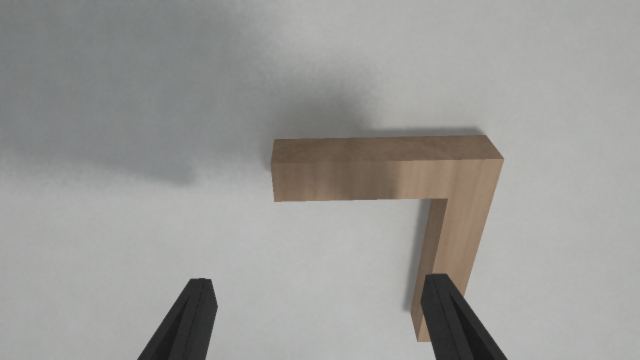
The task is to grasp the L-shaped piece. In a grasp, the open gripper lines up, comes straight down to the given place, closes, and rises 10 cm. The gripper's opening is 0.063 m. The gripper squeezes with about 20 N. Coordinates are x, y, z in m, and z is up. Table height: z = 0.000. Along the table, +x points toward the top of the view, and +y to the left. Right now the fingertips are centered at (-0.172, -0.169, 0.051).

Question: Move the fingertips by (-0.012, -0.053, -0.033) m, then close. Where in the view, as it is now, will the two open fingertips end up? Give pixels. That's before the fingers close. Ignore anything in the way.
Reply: (372, 243) and (533, 240)

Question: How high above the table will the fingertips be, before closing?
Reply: 0.018 m

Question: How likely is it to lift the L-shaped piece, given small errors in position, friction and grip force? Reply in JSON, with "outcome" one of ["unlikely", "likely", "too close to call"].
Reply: {"outcome": "too close to call"}

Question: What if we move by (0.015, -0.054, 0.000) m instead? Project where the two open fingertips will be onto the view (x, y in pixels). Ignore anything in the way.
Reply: (398, 254) and (619, 249)

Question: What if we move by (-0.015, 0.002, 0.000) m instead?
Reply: (214, 323) and (408, 319)

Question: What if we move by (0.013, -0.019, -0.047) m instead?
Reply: (284, 171) and (448, 168)

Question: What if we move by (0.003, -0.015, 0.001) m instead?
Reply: (263, 289) and (474, 285)

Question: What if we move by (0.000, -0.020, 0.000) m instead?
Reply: (281, 291) and (488, 287)

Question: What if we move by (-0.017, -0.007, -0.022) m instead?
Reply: (251, 274) and (420, 271)

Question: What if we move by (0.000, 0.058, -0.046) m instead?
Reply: (90, 201) and (249, 198)
